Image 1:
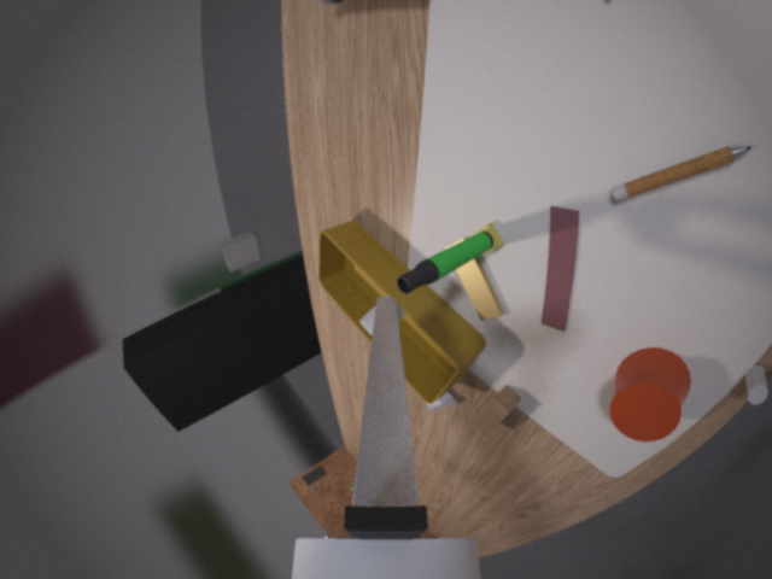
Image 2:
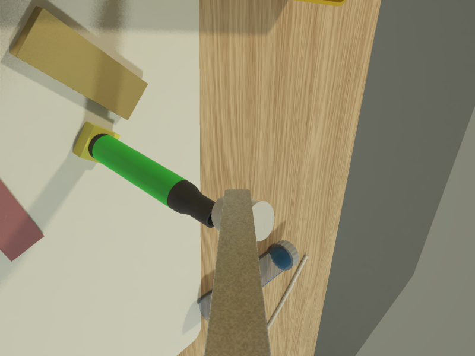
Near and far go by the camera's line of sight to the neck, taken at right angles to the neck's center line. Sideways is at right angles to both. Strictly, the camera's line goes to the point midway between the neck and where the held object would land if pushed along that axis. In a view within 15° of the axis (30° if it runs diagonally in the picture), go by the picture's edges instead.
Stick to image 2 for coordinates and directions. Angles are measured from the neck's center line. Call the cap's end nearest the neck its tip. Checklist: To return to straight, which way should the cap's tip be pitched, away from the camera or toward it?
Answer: The tip should be pitched 17° toward the camera.
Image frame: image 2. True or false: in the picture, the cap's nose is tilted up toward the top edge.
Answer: False
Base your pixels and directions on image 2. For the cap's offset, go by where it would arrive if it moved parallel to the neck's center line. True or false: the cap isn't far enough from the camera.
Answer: True
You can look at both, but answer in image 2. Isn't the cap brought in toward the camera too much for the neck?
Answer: Yes
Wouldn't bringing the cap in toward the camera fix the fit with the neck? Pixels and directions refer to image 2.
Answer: No
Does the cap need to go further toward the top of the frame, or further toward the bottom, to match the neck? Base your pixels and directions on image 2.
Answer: Further toward the bottom
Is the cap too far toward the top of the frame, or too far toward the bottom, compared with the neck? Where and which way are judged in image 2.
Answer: Too far toward the top
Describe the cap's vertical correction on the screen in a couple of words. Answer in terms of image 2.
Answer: Move it down
